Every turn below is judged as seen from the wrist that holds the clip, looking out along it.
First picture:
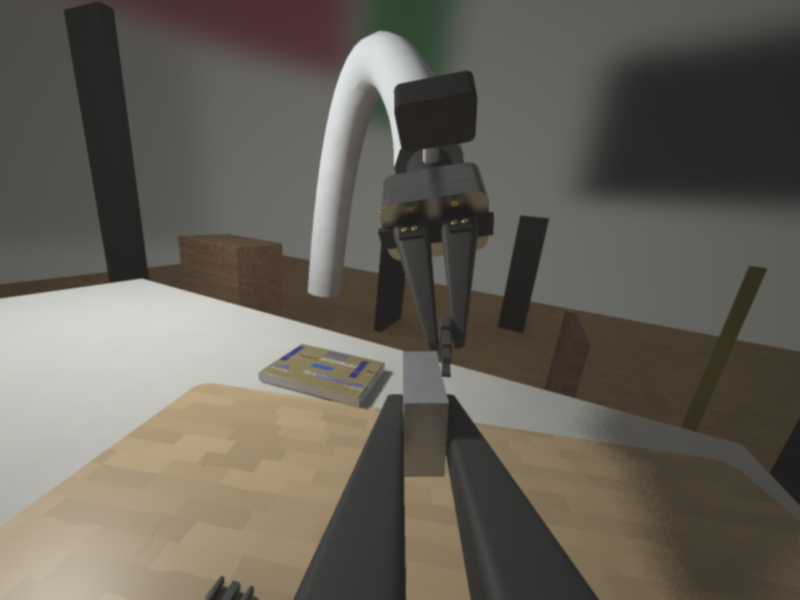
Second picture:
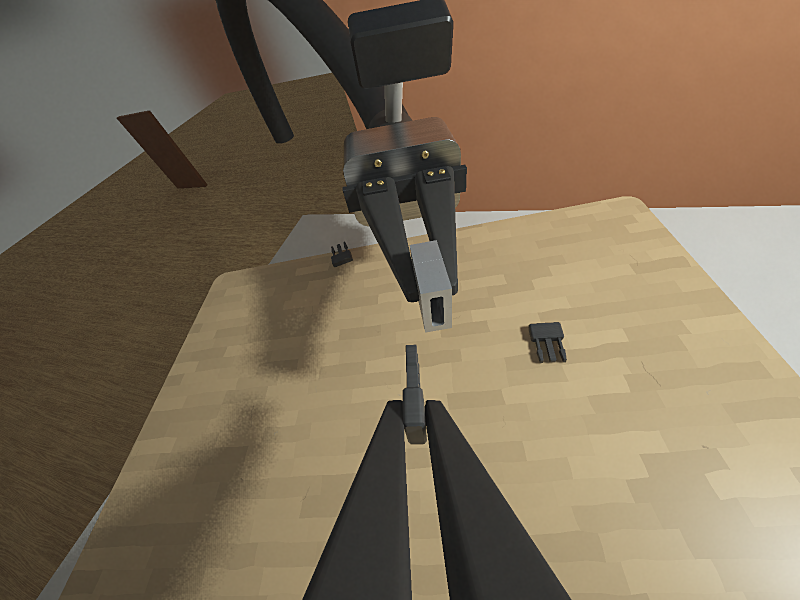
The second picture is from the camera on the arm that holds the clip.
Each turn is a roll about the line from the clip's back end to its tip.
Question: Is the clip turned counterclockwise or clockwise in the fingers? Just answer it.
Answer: counterclockwise

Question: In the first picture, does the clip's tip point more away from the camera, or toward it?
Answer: toward

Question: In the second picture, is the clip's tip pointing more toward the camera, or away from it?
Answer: away

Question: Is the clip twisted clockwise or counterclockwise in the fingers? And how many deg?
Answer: counterclockwise, 7°
